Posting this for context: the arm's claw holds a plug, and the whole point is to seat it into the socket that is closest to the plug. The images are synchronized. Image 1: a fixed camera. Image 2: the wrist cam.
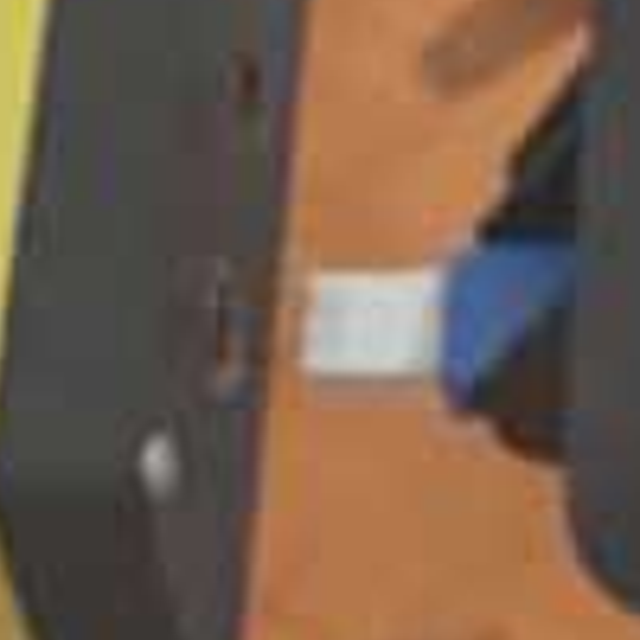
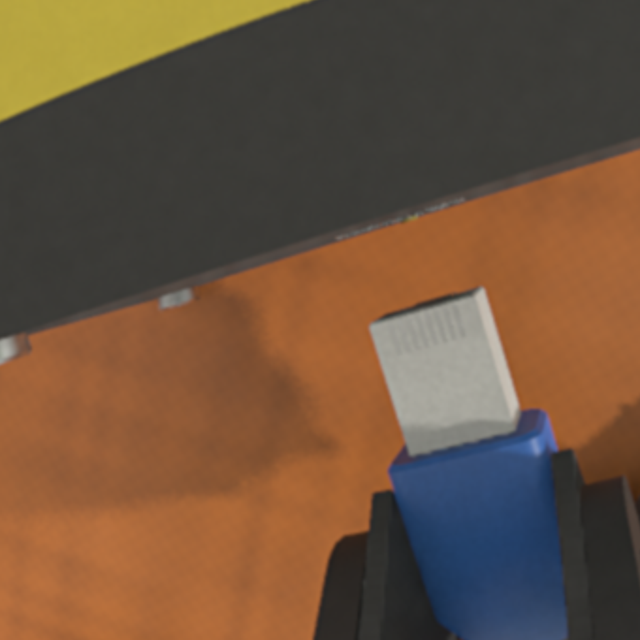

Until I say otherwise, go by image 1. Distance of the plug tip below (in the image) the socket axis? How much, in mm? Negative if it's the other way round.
+1.4

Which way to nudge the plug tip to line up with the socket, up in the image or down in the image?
up

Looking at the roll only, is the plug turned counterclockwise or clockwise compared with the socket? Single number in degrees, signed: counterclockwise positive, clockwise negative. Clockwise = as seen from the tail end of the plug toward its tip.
+8.0

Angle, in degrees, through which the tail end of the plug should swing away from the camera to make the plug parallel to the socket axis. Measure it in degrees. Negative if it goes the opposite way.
0.0

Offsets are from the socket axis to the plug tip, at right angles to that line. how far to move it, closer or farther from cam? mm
closer, 1.4 mm

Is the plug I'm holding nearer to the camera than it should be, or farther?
It's farther than it should be.
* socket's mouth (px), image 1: [221, 327]
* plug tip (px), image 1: [310, 338]
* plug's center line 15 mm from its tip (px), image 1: [448, 334]
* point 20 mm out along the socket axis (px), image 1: [405, 322]
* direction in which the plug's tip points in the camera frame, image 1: [-1.00, 0.03, 0.08]
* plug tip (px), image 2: [426, 304]
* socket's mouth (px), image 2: [401, 218]
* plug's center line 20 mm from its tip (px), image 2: [479, 478]
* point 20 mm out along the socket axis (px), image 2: [457, 401]
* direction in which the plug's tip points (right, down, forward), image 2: [-0.30, -0.96, -0.03]
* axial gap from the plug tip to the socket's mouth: 9.4 mm
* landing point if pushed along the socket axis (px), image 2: [400, 219]
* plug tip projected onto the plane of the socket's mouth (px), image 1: [223, 340]
